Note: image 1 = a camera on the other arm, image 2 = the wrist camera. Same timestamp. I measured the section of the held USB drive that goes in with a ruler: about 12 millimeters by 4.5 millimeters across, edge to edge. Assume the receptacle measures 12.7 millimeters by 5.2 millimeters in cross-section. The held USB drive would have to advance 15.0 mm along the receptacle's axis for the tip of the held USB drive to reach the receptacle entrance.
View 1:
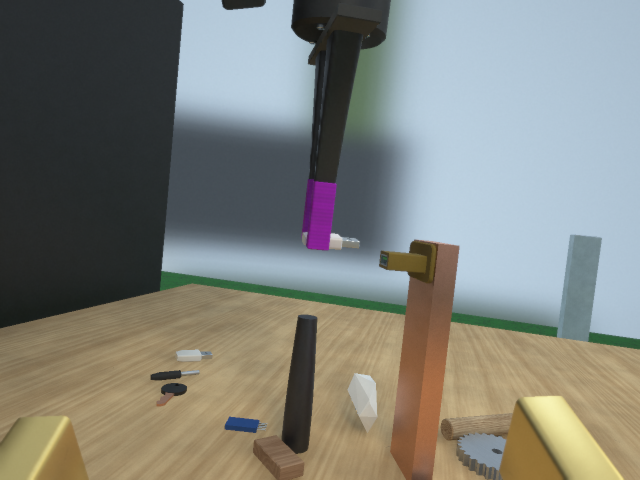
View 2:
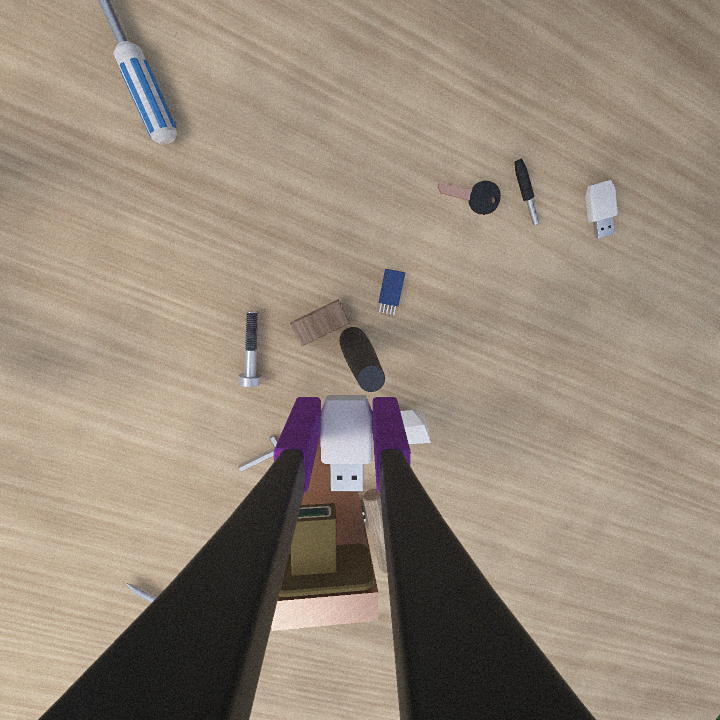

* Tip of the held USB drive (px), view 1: [357, 243]
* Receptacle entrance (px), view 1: [383, 260]
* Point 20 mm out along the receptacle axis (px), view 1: [353, 257]
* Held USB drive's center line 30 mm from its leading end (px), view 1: [312, 239]
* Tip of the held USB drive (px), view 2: [347, 488]
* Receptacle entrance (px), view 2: [312, 512]
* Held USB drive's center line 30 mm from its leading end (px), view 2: [346, 413]
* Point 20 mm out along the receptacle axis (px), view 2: [311, 467]
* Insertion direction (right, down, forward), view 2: [-0.01, 0.97, 0.25]
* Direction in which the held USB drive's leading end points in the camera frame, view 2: [0.00, 0.97, 0.25]
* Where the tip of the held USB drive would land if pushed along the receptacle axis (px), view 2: [347, 523]
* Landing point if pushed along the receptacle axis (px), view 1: [379, 245]

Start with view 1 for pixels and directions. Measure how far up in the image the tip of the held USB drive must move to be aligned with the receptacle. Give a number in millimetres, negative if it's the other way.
-9.2

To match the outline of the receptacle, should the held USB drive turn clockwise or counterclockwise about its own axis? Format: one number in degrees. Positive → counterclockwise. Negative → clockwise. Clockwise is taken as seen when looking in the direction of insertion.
6.6

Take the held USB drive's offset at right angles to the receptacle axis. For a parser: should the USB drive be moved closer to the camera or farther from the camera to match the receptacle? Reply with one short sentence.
It should be moved closer to the camera.

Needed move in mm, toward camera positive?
12.4 mm

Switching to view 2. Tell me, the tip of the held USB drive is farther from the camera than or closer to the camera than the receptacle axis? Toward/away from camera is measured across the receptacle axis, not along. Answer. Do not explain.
Closer

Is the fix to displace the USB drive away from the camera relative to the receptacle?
Yes
